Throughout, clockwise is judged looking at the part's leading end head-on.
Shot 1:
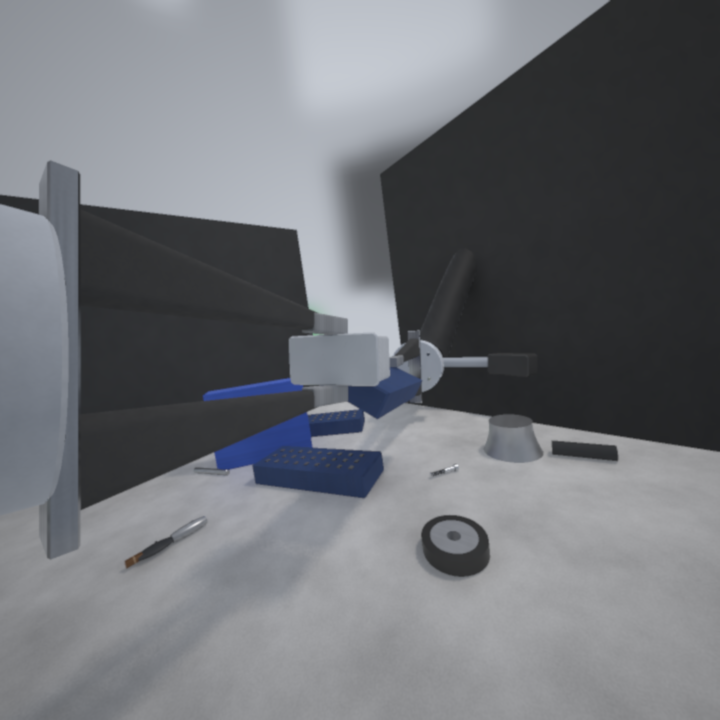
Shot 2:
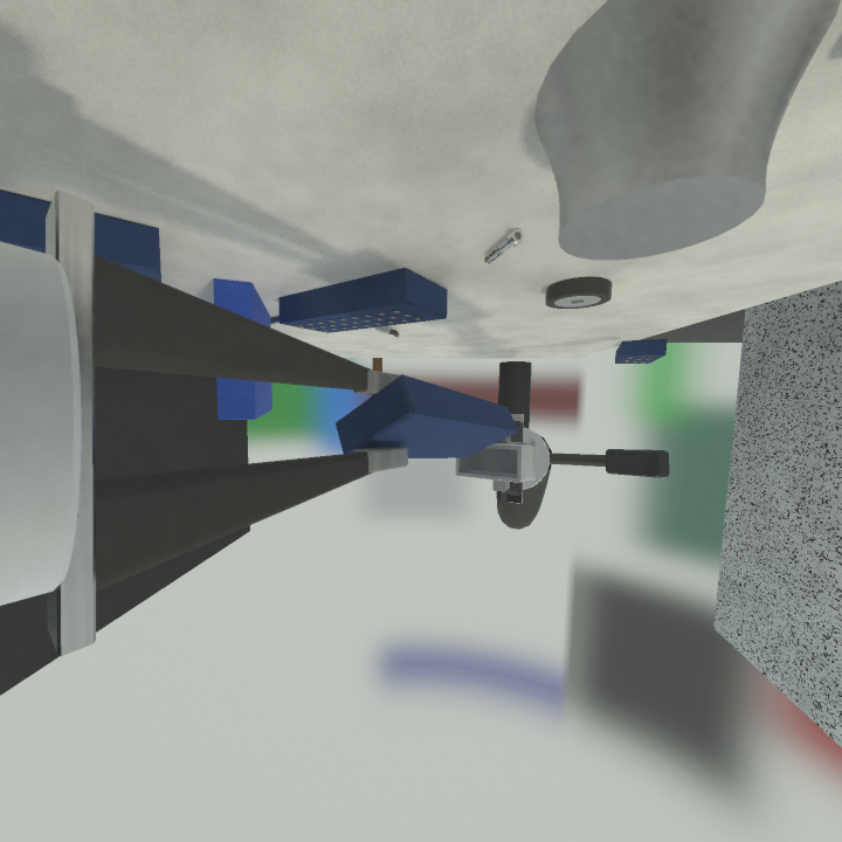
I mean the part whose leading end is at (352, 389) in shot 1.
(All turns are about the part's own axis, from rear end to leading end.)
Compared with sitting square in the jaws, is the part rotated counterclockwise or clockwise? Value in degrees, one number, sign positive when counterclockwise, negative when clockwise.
-27
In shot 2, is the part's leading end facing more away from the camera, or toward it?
away
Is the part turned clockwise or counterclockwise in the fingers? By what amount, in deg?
27° clockwise
